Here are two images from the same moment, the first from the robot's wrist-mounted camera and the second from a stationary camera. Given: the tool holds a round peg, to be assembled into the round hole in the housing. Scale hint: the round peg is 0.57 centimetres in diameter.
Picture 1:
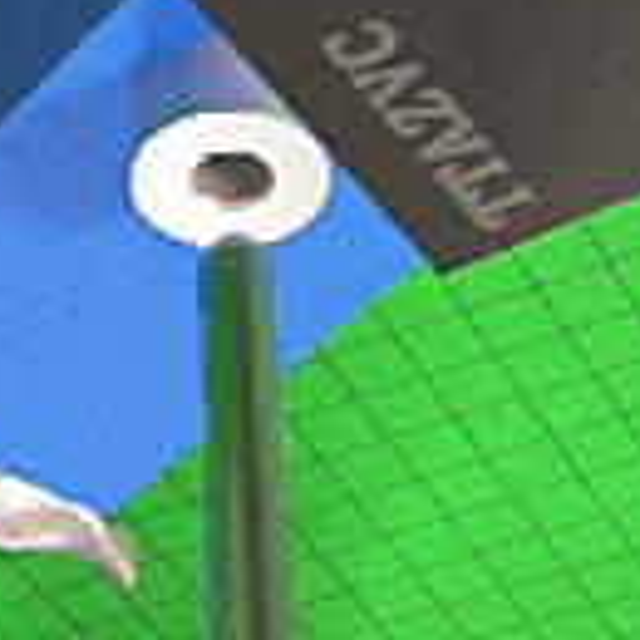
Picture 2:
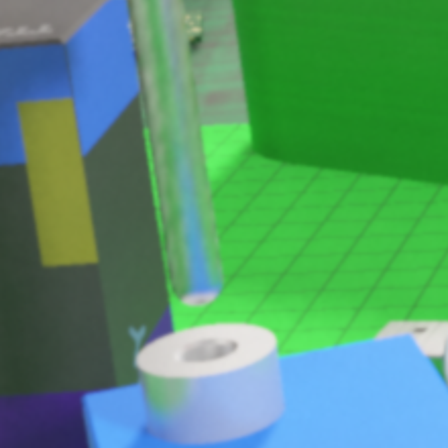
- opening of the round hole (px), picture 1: [230, 181]
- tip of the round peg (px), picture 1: [234, 240]
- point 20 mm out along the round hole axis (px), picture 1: [242, 425]
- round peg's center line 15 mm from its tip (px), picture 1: [243, 430]
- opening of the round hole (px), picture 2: [206, 350]
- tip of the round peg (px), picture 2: [199, 303]
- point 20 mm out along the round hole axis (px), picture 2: [180, 174]
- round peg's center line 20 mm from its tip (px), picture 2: [173, 125]
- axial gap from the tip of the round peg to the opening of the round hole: 5.3 mm
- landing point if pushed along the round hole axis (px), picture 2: [206, 349]
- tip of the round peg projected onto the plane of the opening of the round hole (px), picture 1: [231, 180]

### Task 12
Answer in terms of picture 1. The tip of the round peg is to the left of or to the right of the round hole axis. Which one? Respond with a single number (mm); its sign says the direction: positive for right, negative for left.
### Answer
0.1

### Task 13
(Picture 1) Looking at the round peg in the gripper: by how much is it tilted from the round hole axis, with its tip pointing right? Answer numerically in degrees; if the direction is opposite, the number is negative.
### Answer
0

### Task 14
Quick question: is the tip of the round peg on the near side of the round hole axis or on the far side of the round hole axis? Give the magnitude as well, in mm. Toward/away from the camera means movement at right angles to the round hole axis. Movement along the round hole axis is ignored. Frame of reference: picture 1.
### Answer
0.0 mm

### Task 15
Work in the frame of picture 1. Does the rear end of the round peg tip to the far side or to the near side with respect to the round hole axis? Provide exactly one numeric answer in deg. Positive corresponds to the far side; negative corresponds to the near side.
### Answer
0

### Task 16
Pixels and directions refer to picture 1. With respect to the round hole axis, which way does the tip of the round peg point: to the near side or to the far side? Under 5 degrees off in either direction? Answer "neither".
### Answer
neither

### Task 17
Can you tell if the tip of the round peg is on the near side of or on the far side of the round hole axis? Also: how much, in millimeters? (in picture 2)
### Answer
0.1 mm to the far side

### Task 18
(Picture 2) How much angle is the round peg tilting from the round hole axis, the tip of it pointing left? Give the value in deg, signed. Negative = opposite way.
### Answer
0
